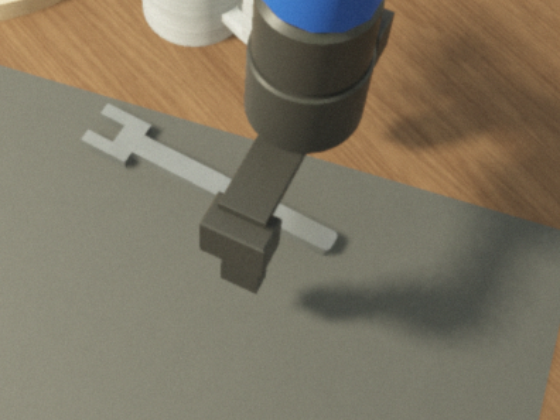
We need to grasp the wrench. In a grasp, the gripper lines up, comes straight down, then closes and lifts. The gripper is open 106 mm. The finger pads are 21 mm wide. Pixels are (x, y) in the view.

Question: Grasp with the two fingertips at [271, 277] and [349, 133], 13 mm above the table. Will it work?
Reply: No.
